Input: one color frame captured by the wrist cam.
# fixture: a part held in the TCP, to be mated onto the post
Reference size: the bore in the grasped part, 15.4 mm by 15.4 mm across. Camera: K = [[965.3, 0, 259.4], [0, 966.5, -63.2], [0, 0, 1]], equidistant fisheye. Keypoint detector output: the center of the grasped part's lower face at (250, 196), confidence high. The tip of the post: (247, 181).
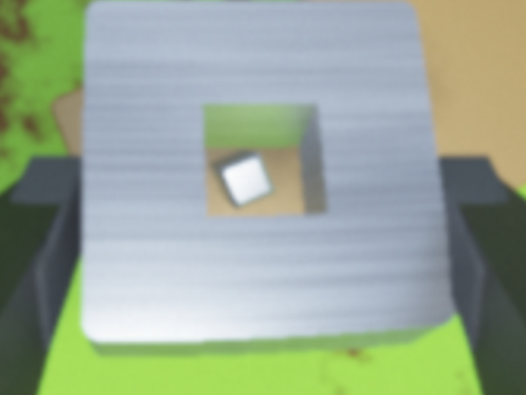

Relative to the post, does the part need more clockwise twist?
No.
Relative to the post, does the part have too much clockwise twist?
Yes.
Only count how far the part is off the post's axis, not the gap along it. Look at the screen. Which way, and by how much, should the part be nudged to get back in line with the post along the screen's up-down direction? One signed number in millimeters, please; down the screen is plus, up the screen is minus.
-1 mm
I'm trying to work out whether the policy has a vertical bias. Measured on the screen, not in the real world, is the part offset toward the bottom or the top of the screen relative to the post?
Bottom
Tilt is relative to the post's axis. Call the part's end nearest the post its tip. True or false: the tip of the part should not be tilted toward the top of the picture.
False
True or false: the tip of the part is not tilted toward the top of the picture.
True
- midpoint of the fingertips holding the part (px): (259, 194)
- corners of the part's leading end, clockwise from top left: (91, 52), (387, 51), (422, 343), (90, 358)
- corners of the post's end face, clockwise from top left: (224, 172), (256, 158), (269, 190), (238, 203)
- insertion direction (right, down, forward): [-0.10, 0.20, 0.97]
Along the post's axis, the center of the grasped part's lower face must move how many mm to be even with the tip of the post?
Unclear from nearly end-on: roughly 21 to 39 mm. A side view would help.
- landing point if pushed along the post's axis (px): (235, 186)
